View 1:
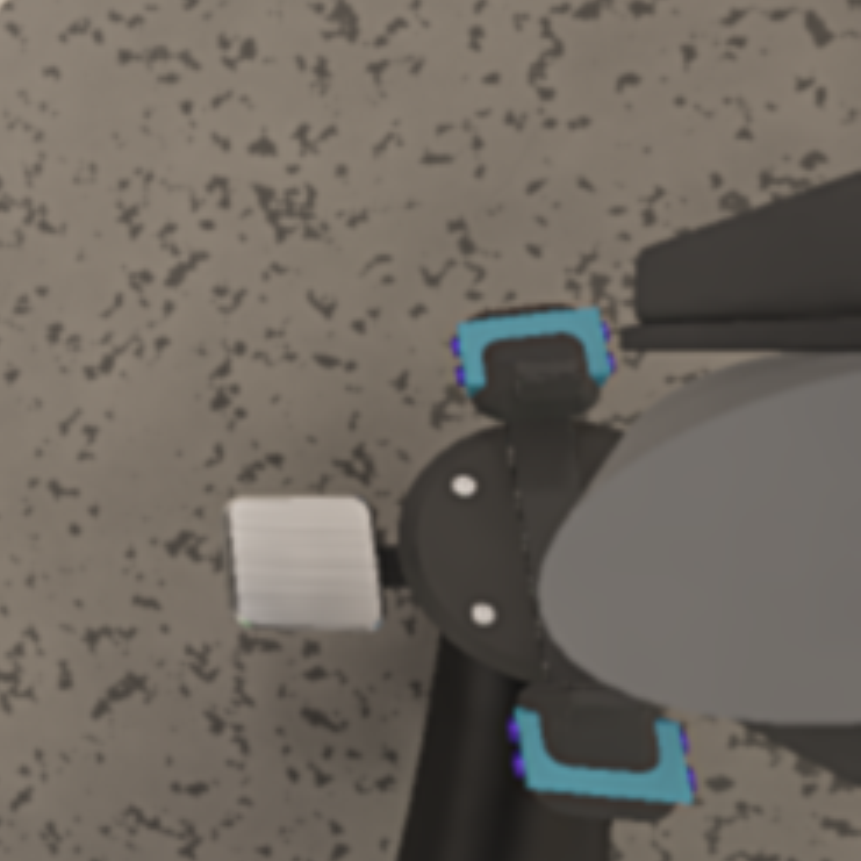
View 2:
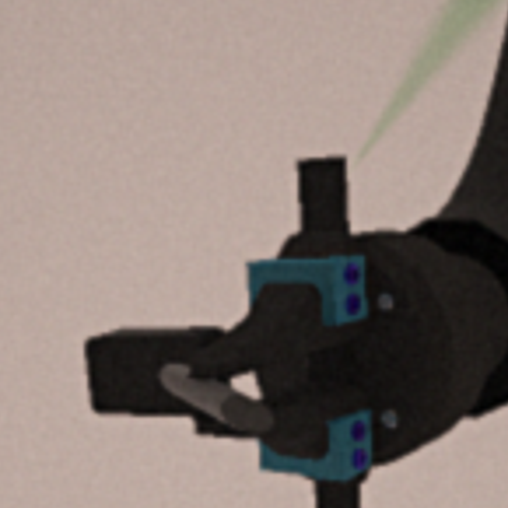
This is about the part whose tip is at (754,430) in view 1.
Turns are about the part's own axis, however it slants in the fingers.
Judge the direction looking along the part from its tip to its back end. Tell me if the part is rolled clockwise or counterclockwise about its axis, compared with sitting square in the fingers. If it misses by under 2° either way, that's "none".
Clockwise
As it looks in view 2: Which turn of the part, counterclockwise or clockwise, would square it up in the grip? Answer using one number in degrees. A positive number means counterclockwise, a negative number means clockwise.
+30
